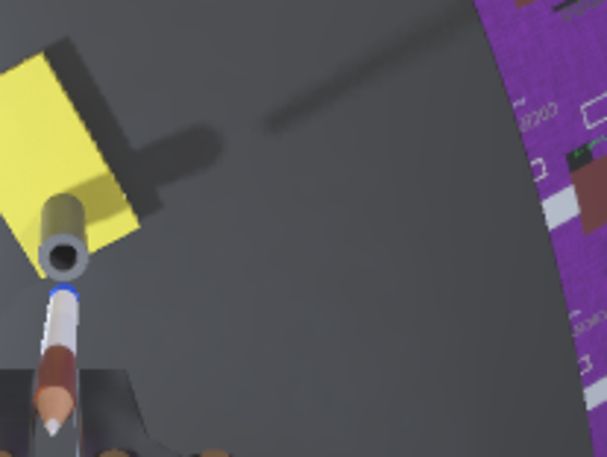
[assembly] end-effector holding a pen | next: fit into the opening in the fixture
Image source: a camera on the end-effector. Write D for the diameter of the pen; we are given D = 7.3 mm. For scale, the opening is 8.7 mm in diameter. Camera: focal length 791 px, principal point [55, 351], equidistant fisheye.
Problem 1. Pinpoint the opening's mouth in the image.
[63, 257]
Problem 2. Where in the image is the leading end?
[64, 295]
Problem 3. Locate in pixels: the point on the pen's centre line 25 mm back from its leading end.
[62, 318]
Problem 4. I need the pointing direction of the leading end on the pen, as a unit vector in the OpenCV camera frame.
[0.03, -0.29, 0.96]
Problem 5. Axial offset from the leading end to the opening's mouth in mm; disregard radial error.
Hard to tell from this far: roughly 11 to 36 mm. A closer look would help.
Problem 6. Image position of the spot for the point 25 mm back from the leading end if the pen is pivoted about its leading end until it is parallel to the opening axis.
[64, 335]
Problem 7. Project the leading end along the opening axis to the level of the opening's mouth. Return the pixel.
[63, 264]
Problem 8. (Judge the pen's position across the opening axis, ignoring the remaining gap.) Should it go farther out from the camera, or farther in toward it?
Farther in toward the camera, 2.3 mm.
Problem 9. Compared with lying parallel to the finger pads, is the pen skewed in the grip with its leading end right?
Yes
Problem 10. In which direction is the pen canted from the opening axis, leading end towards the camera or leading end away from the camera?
Away
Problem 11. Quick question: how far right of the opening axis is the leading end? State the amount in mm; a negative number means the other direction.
-0.1
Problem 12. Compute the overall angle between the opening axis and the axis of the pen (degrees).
10
